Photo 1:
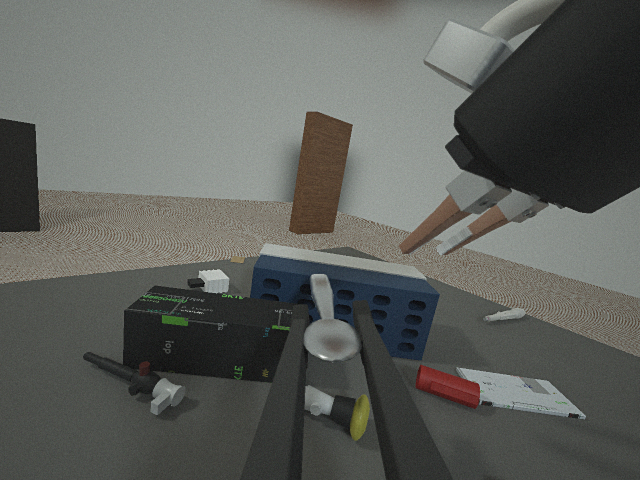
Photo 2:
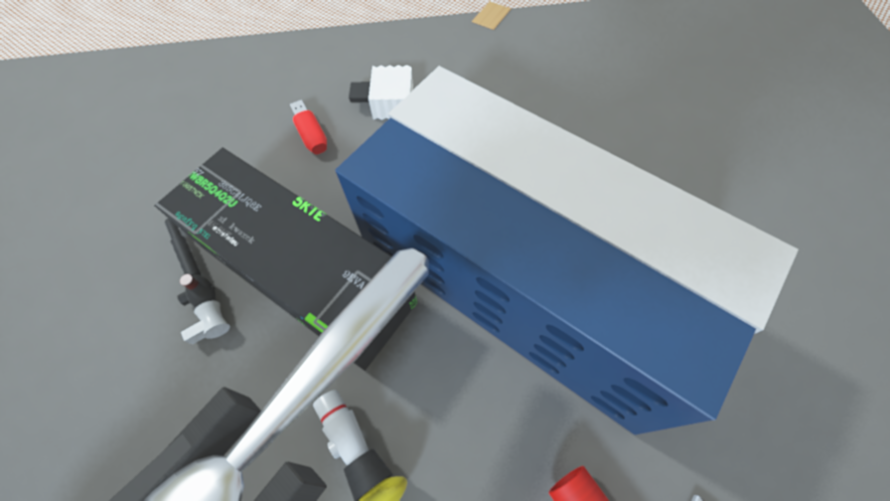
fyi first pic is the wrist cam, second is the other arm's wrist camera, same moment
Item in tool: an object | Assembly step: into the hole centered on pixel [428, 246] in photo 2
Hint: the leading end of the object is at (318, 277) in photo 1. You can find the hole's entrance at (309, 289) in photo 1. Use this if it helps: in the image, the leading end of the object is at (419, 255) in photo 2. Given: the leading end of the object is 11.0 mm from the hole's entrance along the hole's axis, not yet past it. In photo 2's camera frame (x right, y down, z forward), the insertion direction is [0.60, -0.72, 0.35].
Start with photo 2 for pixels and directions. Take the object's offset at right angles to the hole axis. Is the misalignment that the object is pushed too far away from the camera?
No
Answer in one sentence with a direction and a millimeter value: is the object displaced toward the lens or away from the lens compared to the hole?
It is displaced 16.9 mm toward the lens.
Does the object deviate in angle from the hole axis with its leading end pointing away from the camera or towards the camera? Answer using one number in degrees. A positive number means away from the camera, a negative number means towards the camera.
5.7
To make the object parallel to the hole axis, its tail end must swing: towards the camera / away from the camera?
Away
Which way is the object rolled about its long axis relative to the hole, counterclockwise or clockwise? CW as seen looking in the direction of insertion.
Counterclockwise
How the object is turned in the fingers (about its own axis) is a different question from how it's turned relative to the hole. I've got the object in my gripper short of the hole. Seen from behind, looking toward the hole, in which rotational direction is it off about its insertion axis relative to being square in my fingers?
Clockwise
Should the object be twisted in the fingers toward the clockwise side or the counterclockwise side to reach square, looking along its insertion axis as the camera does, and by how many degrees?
the counterclockwise side, 5.1 degrees
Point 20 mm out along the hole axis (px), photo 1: (308, 299)
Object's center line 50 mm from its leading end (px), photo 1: (323, 298)
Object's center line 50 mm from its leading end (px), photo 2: (323, 363)
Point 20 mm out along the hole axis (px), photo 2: (397, 282)
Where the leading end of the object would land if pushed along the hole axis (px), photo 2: (437, 234)
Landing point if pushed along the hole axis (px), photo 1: (318, 273)
